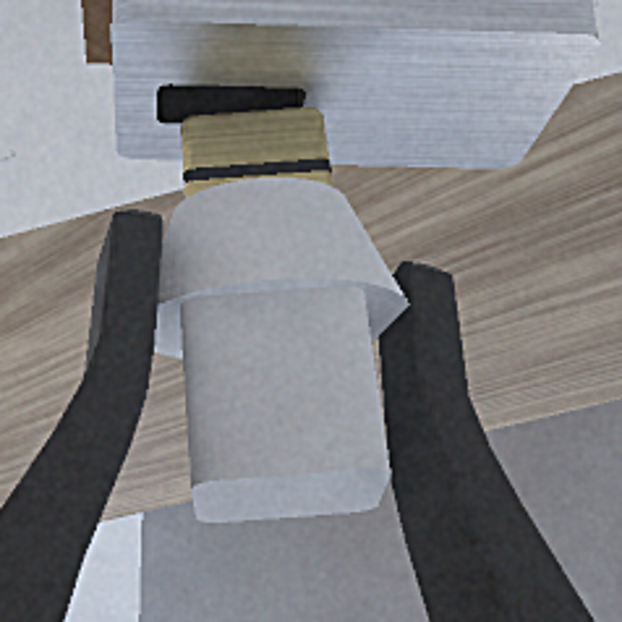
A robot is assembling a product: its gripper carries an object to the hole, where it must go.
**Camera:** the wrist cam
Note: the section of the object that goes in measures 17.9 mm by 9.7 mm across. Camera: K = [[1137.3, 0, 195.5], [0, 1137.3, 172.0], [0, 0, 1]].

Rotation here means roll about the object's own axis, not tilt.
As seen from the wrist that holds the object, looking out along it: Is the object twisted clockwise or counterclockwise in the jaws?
Counterclockwise
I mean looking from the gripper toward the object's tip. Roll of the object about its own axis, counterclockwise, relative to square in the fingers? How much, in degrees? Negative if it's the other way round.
16
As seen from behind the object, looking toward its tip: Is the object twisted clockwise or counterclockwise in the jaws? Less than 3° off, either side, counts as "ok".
Counterclockwise
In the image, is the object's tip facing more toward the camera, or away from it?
Away
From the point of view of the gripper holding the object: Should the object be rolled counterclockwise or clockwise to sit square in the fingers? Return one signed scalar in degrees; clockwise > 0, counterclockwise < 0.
16
